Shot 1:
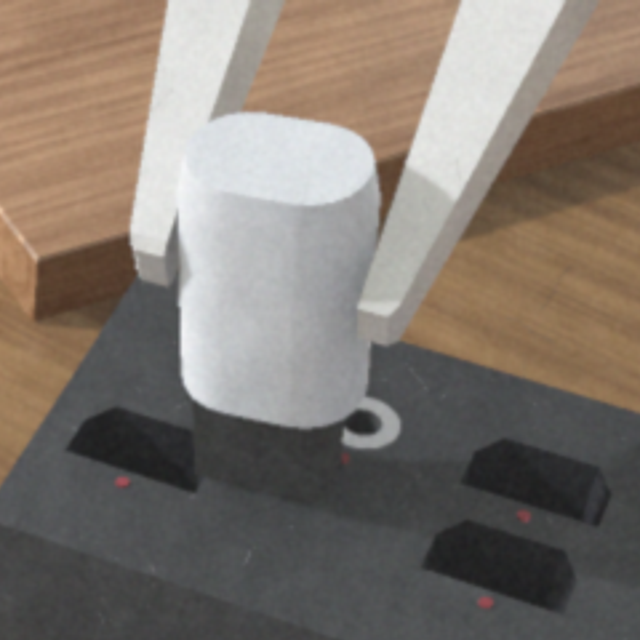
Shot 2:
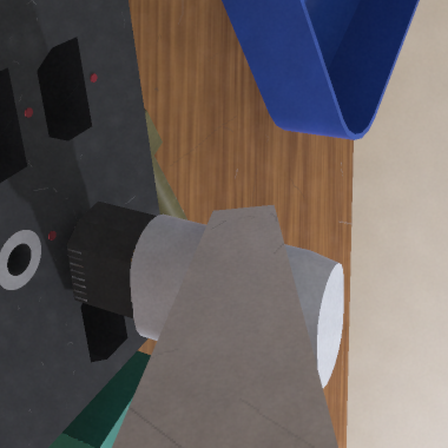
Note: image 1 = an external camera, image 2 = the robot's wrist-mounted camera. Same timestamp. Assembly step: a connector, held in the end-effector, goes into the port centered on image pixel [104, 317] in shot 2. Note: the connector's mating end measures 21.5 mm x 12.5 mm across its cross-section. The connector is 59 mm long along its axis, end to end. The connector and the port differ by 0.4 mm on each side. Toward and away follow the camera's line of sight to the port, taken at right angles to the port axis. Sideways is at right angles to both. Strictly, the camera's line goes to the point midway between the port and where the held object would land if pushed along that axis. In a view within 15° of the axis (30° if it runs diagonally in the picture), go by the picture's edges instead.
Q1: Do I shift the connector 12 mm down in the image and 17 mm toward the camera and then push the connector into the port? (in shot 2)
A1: No. That move goes the wrong way. Tilt the connector's back end 7° toward the camera, pivoting on its tip. Turn it 2° clockwise, as seen from its back end. Move the connector 12 mm down in the image and 17 mm away from the camera. Then slide it straight in.

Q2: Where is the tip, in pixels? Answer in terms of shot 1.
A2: [272, 462]

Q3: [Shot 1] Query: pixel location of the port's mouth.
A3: [145, 446]

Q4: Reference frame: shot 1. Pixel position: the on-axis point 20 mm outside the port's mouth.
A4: [156, 349]

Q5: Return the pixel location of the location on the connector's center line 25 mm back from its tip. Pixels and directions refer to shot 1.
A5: [274, 344]

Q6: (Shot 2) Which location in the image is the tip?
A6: [86, 255]

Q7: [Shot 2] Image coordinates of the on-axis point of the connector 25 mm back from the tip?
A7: [180, 282]

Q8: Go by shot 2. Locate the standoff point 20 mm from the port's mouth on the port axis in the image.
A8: [170, 339]

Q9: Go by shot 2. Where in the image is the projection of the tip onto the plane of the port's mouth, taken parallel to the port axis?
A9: [81, 253]

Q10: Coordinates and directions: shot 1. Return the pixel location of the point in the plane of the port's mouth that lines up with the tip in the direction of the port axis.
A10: [271, 470]

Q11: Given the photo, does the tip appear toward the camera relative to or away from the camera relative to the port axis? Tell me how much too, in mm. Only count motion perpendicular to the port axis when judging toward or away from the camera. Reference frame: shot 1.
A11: 2 mm toward
